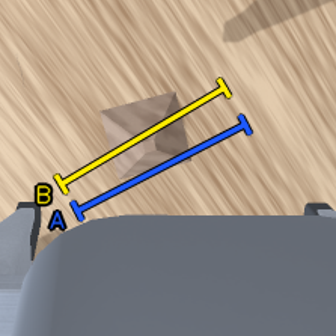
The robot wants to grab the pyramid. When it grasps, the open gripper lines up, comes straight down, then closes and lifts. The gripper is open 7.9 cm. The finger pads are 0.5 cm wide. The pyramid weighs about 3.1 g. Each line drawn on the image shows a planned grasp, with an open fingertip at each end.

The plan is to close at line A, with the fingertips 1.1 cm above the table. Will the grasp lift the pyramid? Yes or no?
No
